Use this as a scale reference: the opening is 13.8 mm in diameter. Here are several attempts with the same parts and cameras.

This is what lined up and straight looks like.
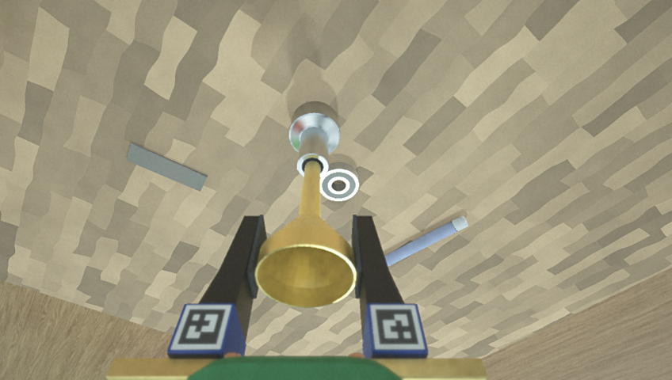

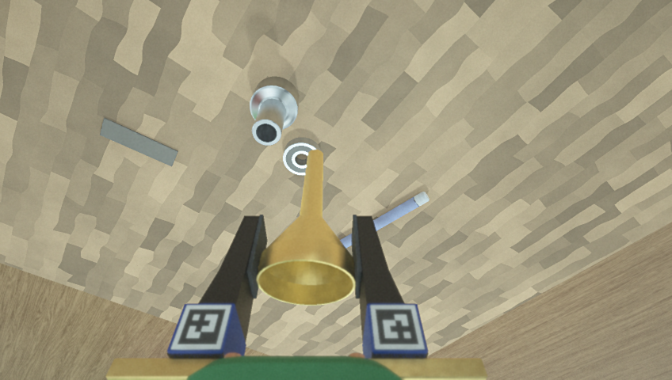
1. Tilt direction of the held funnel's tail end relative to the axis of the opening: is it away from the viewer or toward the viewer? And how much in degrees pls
away, 11°

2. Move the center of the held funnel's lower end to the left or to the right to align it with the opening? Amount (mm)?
left, 32 mm

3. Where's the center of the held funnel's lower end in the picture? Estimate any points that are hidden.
[315, 155]

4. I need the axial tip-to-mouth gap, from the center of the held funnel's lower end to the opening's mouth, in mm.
27 mm

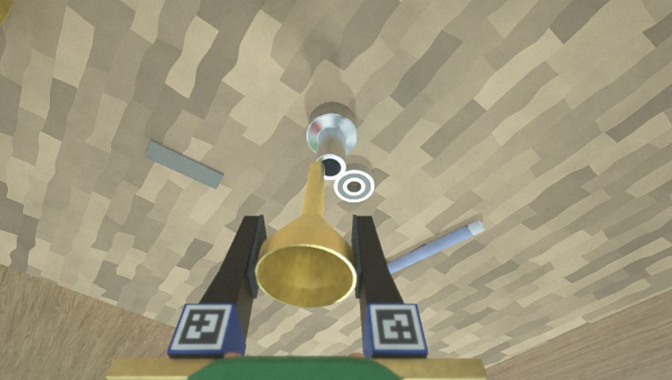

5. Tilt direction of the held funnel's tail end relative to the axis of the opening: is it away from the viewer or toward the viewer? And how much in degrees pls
0°

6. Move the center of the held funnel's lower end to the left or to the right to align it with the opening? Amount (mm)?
right, 8 mm

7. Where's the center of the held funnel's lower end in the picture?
[317, 167]

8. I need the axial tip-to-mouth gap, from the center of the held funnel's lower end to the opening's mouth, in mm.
0 mm

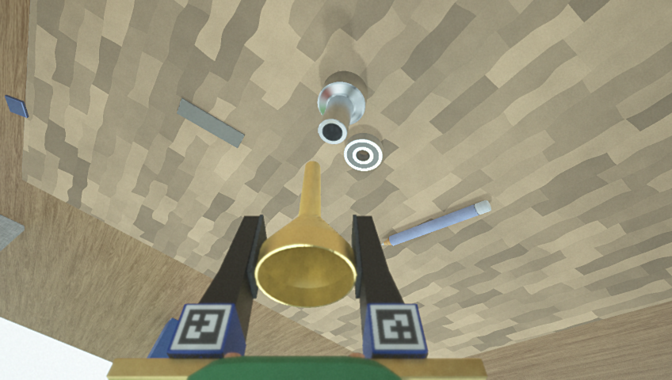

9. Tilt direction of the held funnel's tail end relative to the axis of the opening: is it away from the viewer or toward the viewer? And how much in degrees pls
toward, 7°

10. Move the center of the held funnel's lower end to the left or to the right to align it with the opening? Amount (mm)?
right, 5 mm

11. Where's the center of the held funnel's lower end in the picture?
[312, 167]

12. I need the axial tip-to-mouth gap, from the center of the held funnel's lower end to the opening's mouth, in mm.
28 mm
